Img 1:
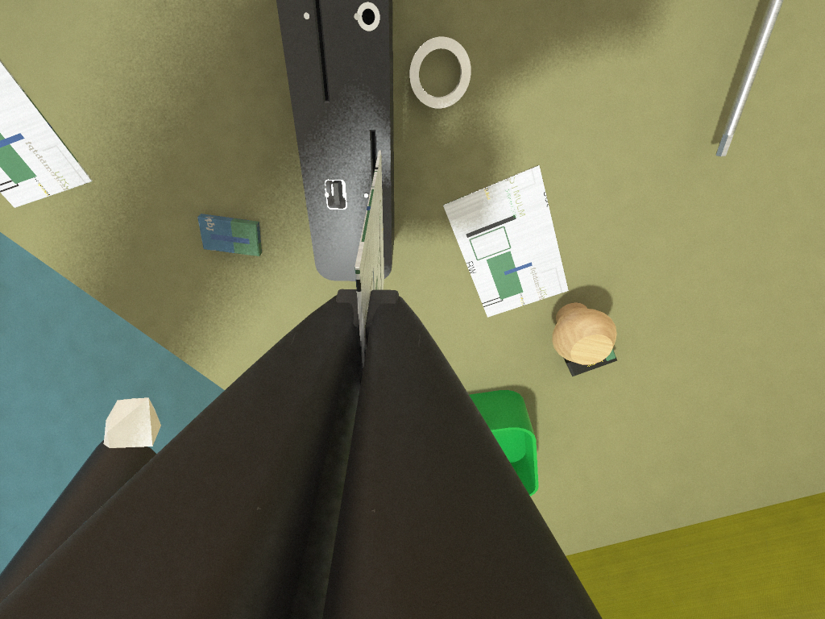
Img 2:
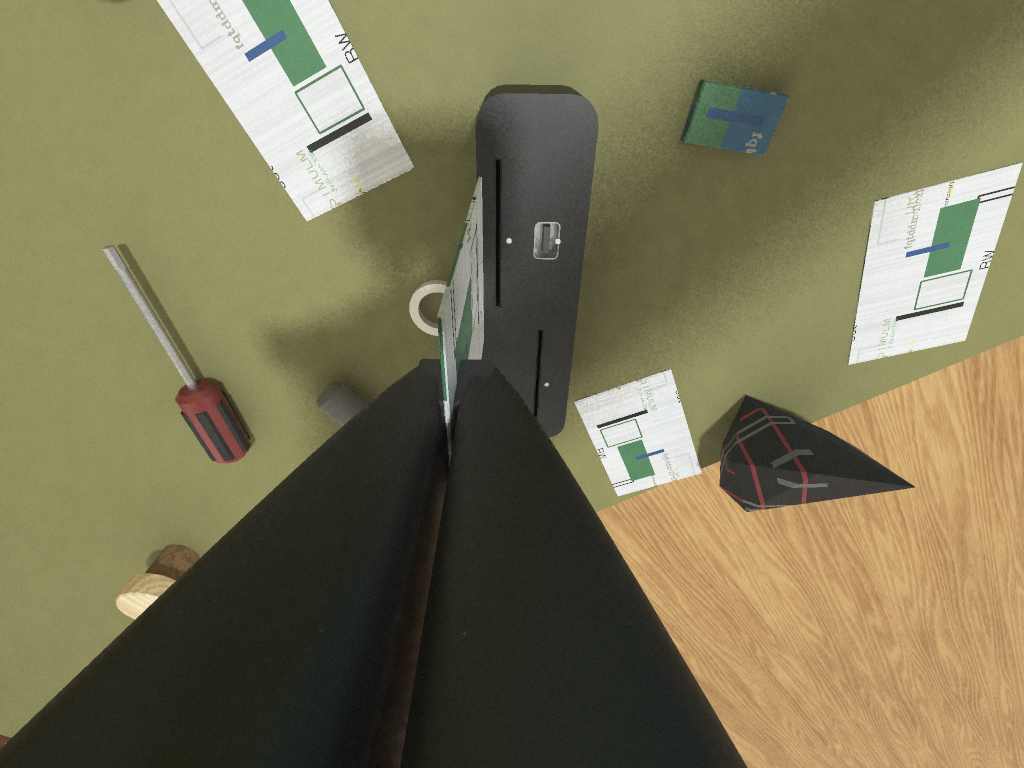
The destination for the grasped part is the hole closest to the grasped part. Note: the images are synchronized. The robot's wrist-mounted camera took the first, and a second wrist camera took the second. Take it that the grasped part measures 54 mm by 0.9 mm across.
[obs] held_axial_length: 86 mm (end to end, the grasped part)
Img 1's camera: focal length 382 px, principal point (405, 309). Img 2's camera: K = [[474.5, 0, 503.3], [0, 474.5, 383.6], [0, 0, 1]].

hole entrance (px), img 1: (375, 195)
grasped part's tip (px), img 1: (381, 220)
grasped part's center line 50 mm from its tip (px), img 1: (374, 286)
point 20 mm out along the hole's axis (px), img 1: (371, 211)
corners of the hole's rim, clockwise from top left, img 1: (371, 134), (374, 134), (378, 246), (375, 246)
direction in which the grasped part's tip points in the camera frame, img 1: [-0.01, -0.59, 0.81]
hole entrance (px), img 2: (497, 240)
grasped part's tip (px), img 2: (481, 265)
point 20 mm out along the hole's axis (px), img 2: (496, 260)
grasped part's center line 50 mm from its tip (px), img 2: (468, 346)
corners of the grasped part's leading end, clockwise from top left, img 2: (479, 181), (482, 181), (484, 333), (481, 333)
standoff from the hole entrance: 26.3 mm
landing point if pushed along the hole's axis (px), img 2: (485, 237)
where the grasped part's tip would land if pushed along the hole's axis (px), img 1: (385, 197)
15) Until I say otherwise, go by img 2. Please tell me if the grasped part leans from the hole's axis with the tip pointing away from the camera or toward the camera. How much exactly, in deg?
0°
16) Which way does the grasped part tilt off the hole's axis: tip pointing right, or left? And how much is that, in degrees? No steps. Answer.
right, 1°
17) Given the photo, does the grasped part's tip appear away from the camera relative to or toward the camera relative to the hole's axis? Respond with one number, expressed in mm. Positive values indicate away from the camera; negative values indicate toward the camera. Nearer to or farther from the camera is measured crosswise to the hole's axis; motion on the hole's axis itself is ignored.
-0.5
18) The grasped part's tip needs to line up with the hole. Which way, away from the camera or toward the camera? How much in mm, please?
away, 0.5 mm
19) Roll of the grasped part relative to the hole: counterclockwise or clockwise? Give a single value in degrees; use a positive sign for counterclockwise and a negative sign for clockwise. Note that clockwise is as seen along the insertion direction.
0
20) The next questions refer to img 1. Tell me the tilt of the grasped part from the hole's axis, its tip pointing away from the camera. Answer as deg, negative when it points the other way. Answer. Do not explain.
0
